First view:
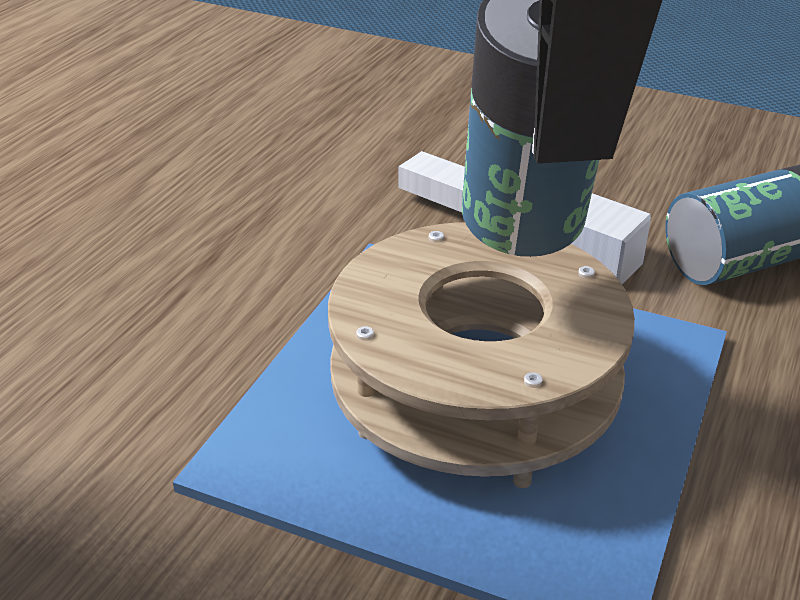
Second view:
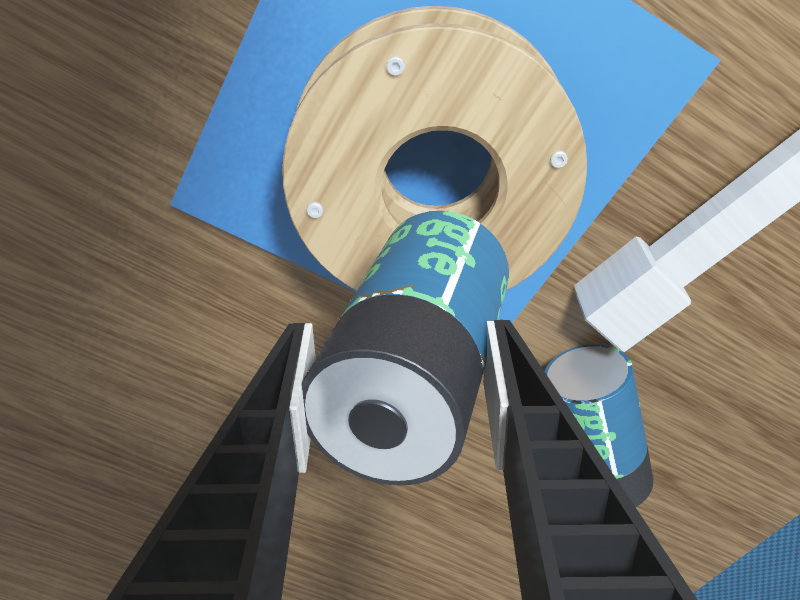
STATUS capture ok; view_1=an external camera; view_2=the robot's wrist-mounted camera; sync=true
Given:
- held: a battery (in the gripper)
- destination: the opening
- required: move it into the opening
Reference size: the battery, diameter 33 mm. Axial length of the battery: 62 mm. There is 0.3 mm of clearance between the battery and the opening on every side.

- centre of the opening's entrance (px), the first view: (485, 299)
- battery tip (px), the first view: (523, 210)
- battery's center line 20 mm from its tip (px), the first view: (531, 155)
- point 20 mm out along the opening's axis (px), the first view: (489, 239)
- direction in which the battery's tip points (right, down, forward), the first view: [-0.01, 0.62, 0.78]
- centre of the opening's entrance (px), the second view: (440, 190)
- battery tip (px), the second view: (445, 268)
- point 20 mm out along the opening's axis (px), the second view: (444, 222)
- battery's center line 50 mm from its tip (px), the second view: (393, 387)
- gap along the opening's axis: 29 mm
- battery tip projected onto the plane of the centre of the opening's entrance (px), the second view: (440, 217)
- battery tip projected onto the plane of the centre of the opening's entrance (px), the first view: (515, 297)
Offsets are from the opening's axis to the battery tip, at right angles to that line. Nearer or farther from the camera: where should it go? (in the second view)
nearer
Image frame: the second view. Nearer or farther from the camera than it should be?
farther
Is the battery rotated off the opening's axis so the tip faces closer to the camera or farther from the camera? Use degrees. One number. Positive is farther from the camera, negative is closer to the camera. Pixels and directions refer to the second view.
+3.2
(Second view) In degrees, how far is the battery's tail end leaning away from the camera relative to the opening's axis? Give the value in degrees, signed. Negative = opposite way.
-3.2
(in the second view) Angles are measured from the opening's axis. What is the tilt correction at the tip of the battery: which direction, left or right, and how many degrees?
Left, 14.5°
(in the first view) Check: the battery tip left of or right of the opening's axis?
right
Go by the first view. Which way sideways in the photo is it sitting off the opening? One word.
right
